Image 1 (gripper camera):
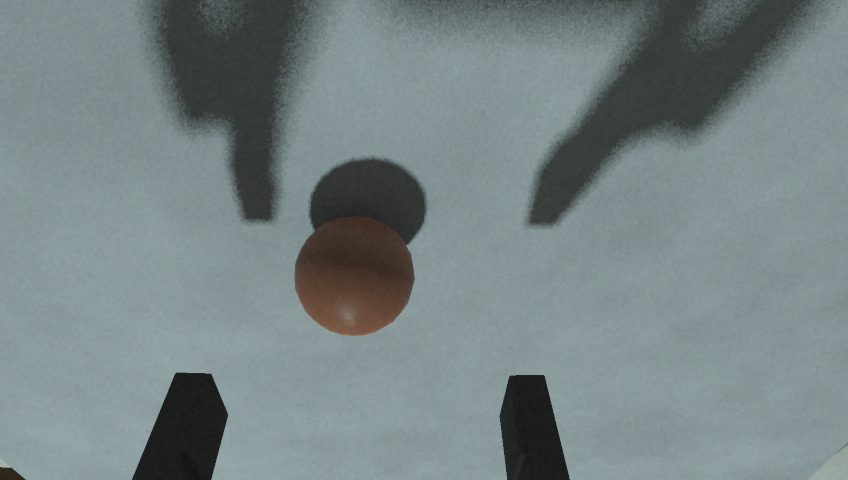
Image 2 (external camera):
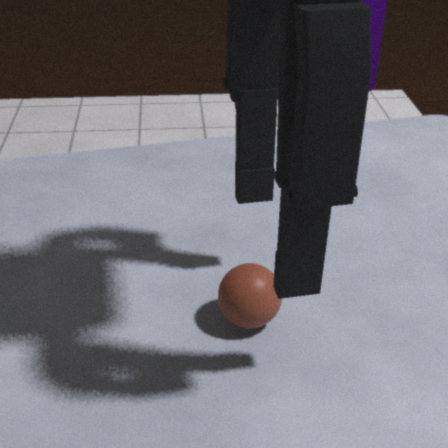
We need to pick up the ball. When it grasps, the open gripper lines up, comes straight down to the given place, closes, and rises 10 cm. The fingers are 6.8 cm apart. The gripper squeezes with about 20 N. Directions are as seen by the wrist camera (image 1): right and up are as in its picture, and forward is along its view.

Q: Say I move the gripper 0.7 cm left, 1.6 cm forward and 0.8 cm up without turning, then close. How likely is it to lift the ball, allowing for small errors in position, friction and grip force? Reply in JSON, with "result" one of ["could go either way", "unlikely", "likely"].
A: {"result": "unlikely"}

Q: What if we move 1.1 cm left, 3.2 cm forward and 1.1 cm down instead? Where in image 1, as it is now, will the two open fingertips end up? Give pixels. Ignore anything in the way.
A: (223, 400) and (452, 401)

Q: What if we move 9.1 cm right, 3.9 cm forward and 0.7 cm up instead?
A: (560, 337) and (776, 339)

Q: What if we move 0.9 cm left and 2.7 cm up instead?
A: (183, 281) and (467, 284)

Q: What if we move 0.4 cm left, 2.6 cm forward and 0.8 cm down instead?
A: (239, 399) and (477, 400)

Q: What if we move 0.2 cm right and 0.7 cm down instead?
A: (228, 425) and (511, 426)

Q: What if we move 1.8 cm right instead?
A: (294, 396) and (576, 397)

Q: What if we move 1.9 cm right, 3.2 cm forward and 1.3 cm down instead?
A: (325, 407) and (553, 408)

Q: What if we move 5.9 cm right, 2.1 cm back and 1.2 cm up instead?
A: (477, 362) and (807, 364)
